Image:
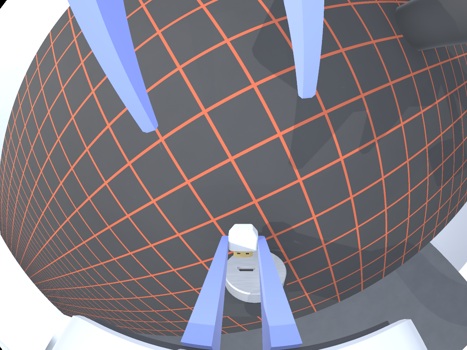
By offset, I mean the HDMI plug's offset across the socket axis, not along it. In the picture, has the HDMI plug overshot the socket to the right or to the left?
It has overshot to the left.
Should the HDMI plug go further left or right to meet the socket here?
right
